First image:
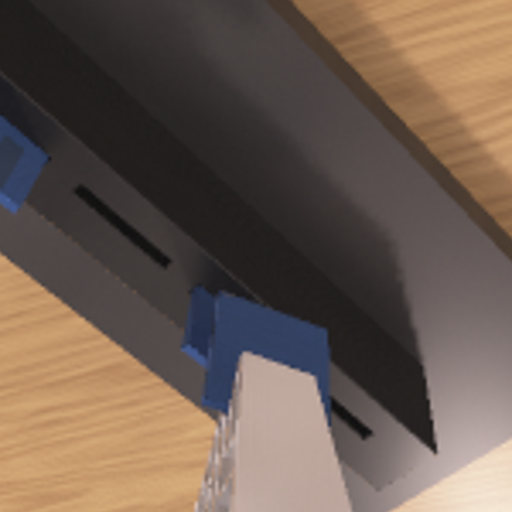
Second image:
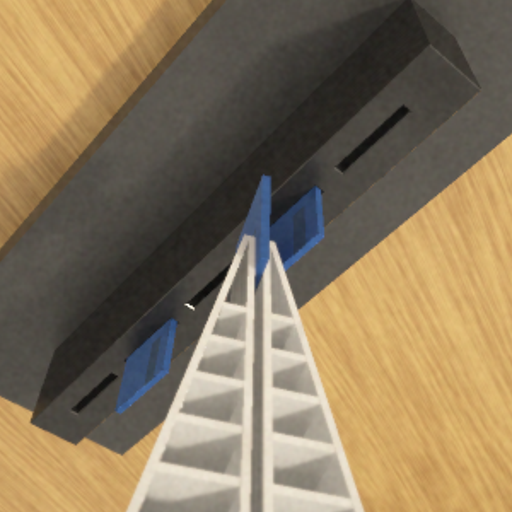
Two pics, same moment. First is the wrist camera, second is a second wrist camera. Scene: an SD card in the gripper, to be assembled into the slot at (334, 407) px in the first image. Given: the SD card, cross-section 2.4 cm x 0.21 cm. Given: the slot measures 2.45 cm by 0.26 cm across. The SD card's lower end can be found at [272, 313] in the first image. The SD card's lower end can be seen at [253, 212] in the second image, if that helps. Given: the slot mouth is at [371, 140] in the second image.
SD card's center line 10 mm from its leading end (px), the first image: [271, 344]
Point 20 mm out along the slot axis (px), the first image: [336, 471]
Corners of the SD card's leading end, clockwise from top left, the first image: [220, 289], [328, 329], [323, 336], [216, 297]
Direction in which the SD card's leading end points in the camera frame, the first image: [0.00, -0.53, 0.85]
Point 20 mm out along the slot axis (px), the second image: [381, 185]
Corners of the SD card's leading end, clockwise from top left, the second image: [262, 174], [270, 176], [243, 247], [236, 245]
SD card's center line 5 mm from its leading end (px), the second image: [252, 223]
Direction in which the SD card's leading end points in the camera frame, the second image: [0.00, -0.53, 0.85]
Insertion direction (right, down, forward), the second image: [0.00, -0.53, 0.85]
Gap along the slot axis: 7.8 mm
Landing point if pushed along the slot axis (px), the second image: [253, 194]
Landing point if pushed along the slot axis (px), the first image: [274, 291]

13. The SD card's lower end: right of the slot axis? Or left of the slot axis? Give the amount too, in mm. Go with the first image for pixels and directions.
13.6 mm left

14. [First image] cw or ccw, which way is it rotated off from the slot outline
ccw

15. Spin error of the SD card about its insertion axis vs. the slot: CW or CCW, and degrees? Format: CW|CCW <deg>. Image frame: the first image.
CCW 23

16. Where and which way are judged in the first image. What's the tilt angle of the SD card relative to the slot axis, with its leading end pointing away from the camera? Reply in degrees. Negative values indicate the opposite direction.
0

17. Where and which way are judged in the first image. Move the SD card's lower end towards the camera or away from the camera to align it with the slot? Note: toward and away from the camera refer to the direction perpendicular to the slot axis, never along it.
Away

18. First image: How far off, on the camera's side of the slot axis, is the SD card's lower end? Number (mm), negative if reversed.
32.3

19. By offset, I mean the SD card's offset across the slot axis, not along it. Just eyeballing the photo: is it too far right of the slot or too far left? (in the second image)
It's too far left.

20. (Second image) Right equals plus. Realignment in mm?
31.9 mm
